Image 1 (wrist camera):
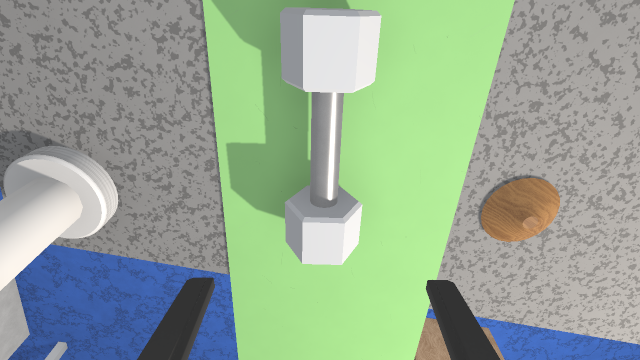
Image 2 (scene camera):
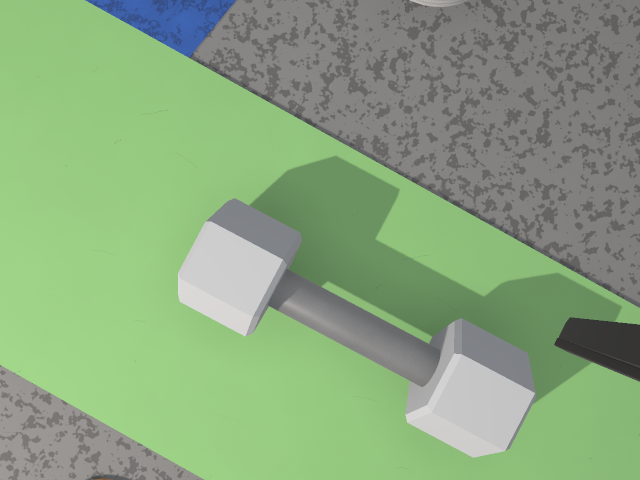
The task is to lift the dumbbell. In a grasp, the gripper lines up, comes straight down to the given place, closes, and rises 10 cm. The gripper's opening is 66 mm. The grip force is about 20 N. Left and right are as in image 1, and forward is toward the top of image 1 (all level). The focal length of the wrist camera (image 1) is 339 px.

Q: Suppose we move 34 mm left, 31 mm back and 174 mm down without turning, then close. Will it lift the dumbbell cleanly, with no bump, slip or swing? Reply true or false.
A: false
